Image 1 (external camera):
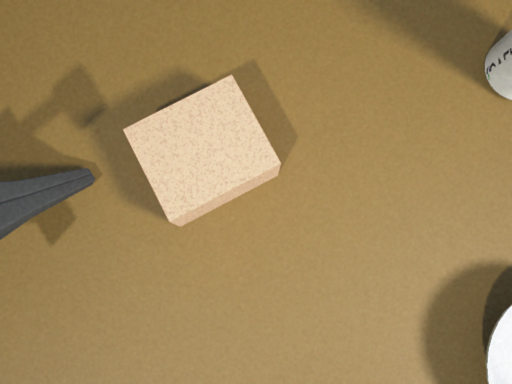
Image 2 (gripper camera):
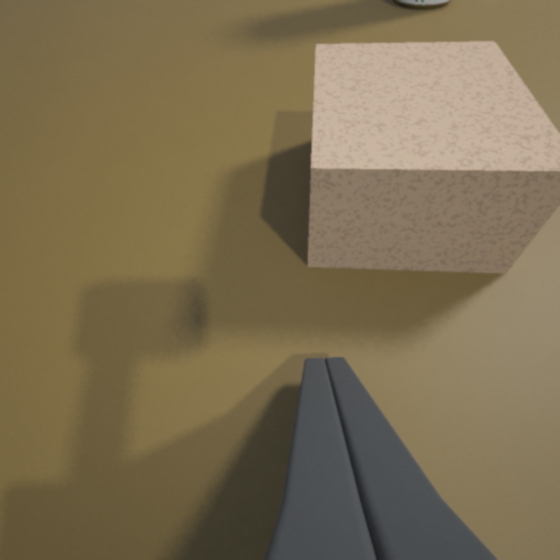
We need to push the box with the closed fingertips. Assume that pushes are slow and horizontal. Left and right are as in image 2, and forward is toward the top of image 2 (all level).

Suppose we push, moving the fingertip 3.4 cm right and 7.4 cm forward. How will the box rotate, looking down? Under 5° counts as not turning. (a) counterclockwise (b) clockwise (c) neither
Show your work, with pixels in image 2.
The push goes from (324, 367) to (391, 197).
In image 2, it goes mostly up.
The center of mass is at (404, 150). Projected to the push's height, it's at (394, 185).
The push's line passes through the center of mass.
Pushing up, through the center of mass, slides it with almost no turn.
Answer: c
